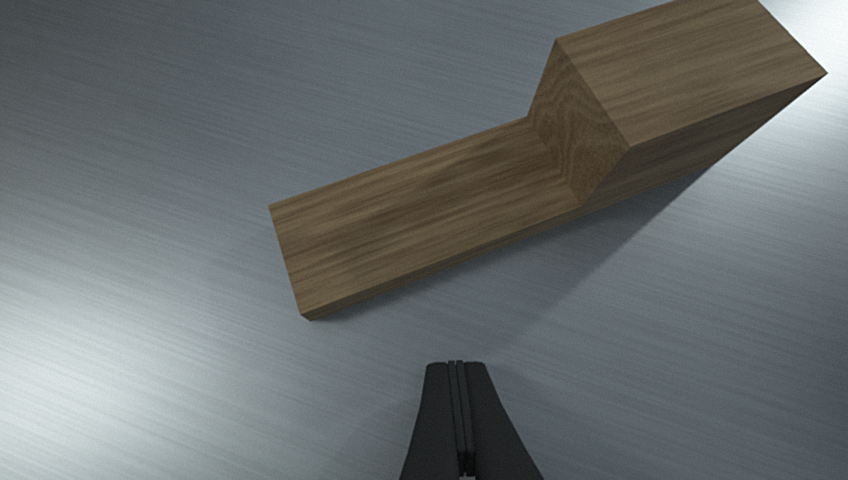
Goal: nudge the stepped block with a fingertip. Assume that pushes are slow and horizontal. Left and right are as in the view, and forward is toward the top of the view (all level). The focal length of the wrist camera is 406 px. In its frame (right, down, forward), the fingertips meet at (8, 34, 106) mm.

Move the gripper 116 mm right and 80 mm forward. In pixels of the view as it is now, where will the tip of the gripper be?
(796, 118)

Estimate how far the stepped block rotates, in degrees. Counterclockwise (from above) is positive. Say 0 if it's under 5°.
0

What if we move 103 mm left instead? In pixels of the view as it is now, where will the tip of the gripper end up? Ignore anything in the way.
(60, 371)

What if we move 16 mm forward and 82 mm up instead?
(516, 126)
